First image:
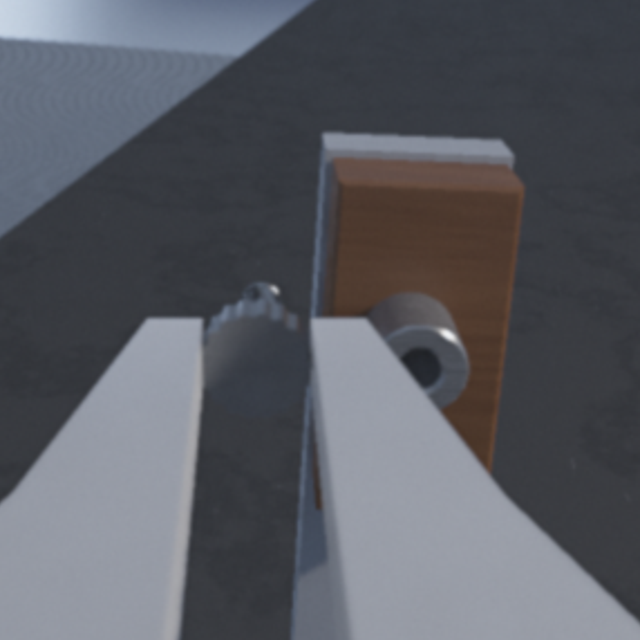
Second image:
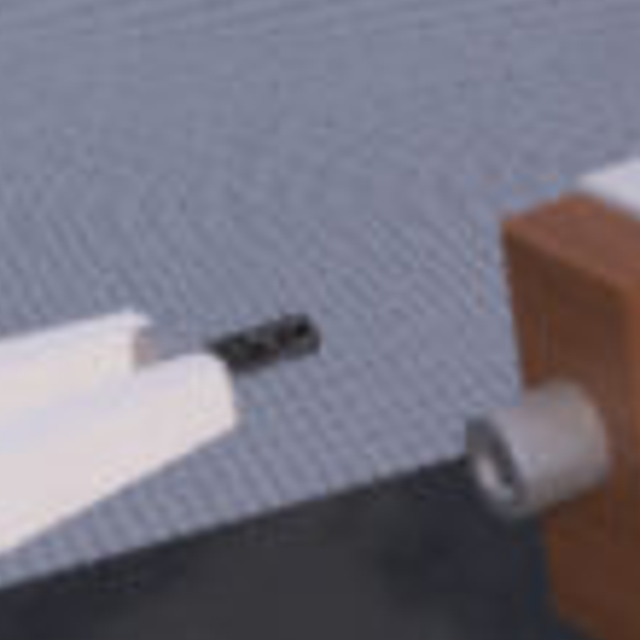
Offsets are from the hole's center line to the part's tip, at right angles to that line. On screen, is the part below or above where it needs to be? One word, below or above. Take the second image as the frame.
above
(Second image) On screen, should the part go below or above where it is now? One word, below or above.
below
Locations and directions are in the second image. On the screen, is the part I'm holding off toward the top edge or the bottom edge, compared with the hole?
top
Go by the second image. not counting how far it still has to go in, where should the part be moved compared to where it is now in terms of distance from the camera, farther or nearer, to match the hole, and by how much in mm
nearer, 15.3 mm
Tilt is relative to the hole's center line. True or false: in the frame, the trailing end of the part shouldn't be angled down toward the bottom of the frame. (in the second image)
False
